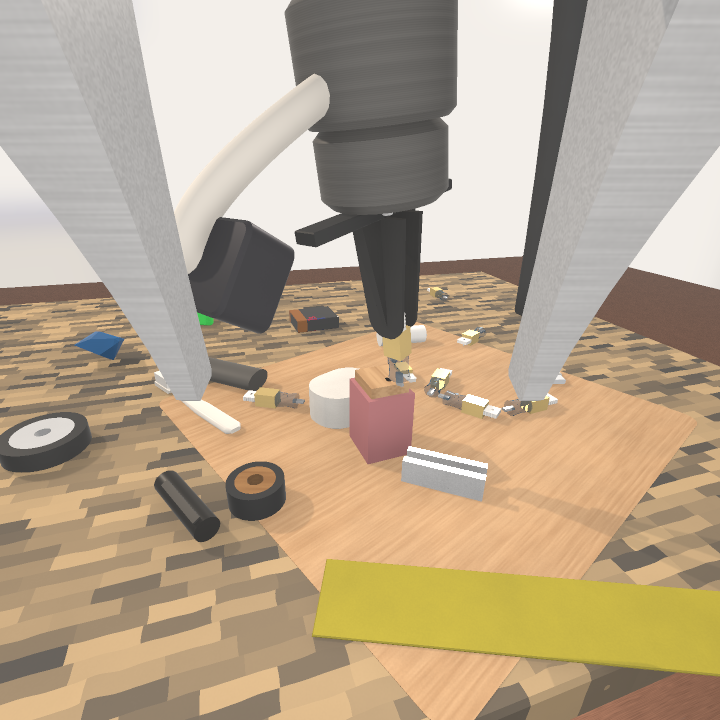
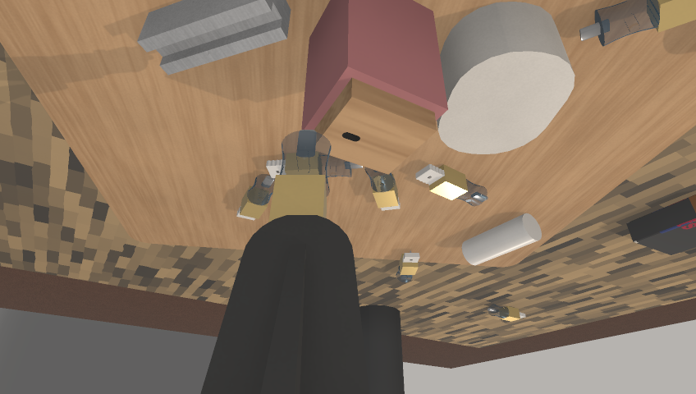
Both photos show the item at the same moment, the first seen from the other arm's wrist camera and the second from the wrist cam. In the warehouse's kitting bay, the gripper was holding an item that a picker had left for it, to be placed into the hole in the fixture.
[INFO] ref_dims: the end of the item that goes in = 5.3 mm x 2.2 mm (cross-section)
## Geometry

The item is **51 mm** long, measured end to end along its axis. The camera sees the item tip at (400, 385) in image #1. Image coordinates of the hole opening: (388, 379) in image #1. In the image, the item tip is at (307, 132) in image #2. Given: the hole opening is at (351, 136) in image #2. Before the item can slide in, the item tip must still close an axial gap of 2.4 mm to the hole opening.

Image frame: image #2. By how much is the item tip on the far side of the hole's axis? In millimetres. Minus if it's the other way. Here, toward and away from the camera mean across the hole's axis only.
-4.0
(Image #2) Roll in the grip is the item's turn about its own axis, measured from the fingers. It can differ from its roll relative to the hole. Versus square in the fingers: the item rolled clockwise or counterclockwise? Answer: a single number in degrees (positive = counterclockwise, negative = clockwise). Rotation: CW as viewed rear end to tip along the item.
0.0
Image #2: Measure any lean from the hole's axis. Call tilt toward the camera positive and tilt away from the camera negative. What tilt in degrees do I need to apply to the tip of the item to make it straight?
+9.7°
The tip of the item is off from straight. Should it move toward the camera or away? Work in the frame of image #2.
toward
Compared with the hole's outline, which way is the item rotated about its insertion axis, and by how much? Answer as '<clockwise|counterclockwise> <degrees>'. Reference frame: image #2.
counterclockwise 28.4
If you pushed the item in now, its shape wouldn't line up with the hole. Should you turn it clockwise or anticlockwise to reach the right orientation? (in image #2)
Turn it clockwise.
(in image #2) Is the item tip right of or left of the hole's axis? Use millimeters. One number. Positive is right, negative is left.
-13.1
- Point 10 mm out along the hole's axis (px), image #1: (388, 365)
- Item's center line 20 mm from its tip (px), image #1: (398, 358)
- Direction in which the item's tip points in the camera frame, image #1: [0.11, 0.84, 0.52]
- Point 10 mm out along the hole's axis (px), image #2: (351, 163)
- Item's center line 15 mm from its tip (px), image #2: (304, 168)
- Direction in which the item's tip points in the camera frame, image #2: [0.00, -0.76, 0.66]
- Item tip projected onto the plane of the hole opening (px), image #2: (308, 126)
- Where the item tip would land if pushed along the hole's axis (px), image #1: (399, 388)
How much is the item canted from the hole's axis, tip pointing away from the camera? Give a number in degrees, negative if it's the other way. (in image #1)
+7.7
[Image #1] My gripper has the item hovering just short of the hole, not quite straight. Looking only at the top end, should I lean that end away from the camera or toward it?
Away from the camera.
